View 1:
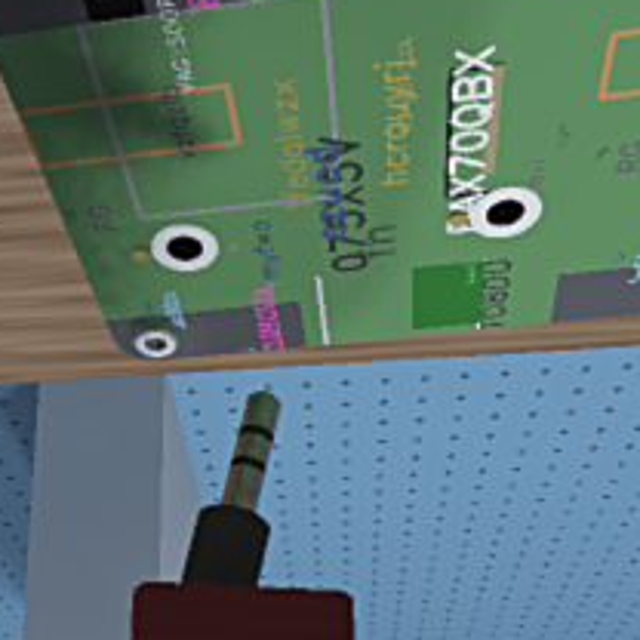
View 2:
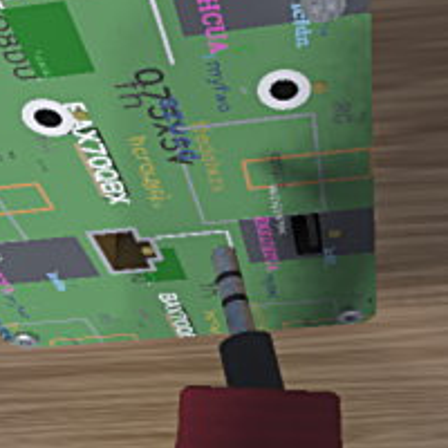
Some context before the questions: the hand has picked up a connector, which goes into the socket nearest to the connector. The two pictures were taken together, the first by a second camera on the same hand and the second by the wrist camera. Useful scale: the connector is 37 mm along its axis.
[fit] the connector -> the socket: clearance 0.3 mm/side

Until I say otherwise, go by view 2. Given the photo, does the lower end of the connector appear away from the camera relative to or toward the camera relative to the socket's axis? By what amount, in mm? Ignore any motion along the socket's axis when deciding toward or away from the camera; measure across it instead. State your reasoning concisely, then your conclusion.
View 2: tip at (222, 250), socket at (284, 89)
View 1: tip at (265, 398), socket at (184, 248)
Let g be the gap along the axis, d the offset away from view 2's camera, and s the offset to the right in view 2
s ≈ -8.4 mm
In view 2 it looks 19.3 mm out along the axis: 0.73 g + 0.68 d + 0.03 s = 19.3
In view 1 it looks 13.5 mm out along the axis: 0.77 g - 0.64 d + 0.04 s = 13.5
Solving: g = 22.1 mm, d = 5.0 mm
Answer: away, 5.0 mm
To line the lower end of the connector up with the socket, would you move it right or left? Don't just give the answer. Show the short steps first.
Tip at (222, 250), socket at (284, 89)
Gap along the axis ≈ 22.1 mm
Pushed straight in, it lands at (224, 116)
Its miss has a component of 60.1 px left
Scale that way ≈ 7.15 px/mm
Offset = 60.1 / 7.15 = 8.4 mm
Answer: right
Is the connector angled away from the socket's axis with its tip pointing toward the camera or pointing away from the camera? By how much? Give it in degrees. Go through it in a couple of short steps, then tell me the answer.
If it were straight, the connector would be seen about 57° from end-on
It's seen about 59° from end-on
Its back end leans 59 - 57 = 2° away from the camera, so its tip points toward the camera
Answer: toward, 2°
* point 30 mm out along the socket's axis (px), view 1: (180, 495)
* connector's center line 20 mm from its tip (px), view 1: (220, 580)
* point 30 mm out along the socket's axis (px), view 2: (287, 282)
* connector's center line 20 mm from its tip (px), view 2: (255, 385)
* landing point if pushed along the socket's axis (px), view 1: (263, 215)
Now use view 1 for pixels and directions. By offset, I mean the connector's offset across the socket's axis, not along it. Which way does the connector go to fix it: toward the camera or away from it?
Away from the camera, 5.1 mm.
